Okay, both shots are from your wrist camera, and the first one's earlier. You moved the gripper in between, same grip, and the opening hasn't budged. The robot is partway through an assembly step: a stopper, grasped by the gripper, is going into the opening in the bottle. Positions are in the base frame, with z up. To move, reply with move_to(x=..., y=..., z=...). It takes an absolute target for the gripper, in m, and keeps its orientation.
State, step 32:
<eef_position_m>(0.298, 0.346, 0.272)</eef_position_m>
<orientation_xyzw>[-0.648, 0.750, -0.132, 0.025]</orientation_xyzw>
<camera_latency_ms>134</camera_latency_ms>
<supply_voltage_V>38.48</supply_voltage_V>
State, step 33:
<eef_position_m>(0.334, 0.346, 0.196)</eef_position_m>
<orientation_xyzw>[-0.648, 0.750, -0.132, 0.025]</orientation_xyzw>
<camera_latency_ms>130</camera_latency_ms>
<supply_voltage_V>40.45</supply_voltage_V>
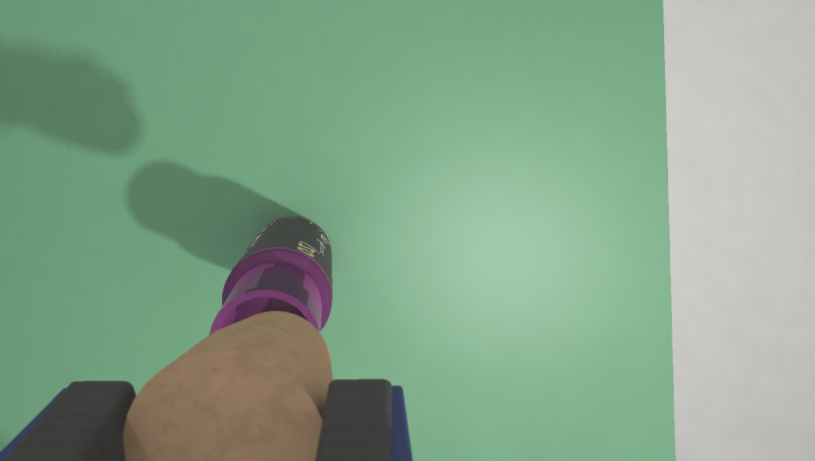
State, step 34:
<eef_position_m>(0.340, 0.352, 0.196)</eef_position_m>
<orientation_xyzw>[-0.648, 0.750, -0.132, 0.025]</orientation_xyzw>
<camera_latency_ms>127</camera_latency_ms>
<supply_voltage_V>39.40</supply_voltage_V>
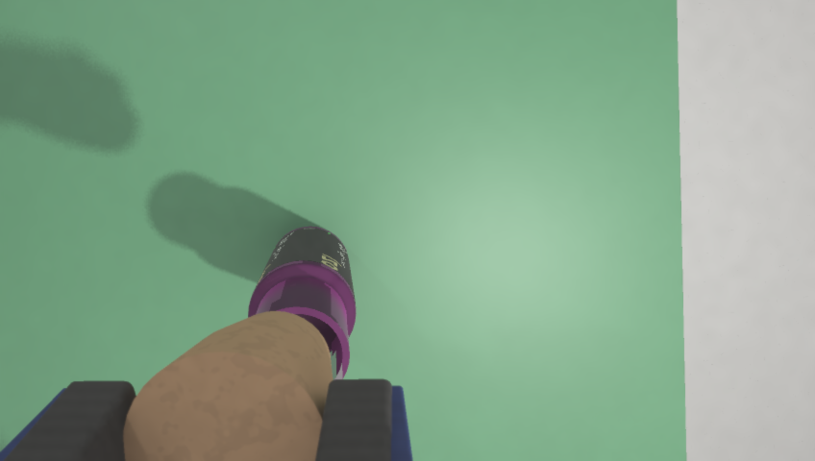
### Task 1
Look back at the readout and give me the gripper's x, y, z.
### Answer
(0.340, 0.352, 0.196)
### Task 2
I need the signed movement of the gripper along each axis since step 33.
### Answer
(0.006, 0.006, 0.000)
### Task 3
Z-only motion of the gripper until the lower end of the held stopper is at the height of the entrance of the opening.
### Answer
move_to(x=0.340, y=0.352, z=0.156)
